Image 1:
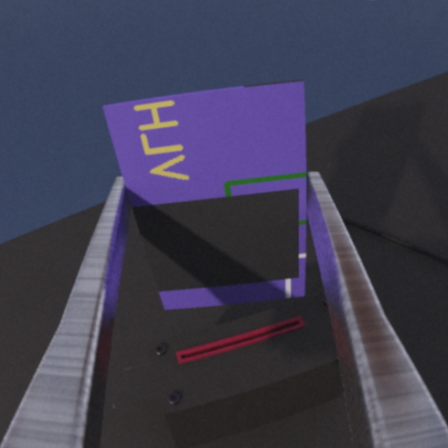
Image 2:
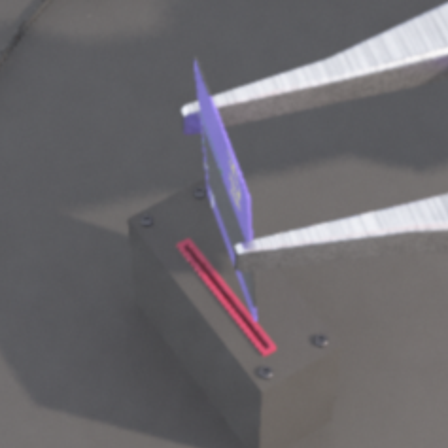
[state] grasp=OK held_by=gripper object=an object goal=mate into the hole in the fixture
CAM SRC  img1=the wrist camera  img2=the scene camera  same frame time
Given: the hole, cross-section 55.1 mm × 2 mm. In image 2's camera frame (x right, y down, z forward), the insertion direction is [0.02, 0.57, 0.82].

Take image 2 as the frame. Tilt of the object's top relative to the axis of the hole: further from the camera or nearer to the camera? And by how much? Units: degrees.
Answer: 7 deg nearer
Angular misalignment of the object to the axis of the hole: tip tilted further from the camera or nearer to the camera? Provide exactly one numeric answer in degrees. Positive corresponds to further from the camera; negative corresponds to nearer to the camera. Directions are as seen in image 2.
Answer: 7
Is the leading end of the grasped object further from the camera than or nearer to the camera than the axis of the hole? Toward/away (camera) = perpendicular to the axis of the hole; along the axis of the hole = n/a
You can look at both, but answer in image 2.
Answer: Nearer
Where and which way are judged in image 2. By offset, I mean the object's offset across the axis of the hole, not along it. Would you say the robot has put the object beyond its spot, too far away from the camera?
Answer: No
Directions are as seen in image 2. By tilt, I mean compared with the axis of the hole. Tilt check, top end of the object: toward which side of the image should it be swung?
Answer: Right
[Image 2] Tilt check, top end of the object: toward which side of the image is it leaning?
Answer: Left
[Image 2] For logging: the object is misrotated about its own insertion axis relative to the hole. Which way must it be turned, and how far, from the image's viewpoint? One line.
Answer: counterclockwise 16 degrees
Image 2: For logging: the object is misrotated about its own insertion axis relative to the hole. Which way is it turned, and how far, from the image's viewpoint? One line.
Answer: clockwise 16 degrees
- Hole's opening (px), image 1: x=242, y=339
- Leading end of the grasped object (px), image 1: x=234, y=303
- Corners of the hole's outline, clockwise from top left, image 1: x=181, y=354, x=297, y=320, x=299, y=323, x=182, y=358
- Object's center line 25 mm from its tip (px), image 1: x=227, y=257
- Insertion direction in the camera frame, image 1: [0.04, 0.77, 0.64]
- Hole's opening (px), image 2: x=225, y=294
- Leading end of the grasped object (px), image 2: x=231, y=256
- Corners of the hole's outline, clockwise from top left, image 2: x=183, y=246, x=188, y=244, x=269, y=345, x=264, y=348
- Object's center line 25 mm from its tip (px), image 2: x=229, y=222
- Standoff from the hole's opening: 30.3 mm
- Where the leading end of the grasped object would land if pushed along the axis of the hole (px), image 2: x=231, y=302
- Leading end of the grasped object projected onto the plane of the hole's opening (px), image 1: x=233, y=342
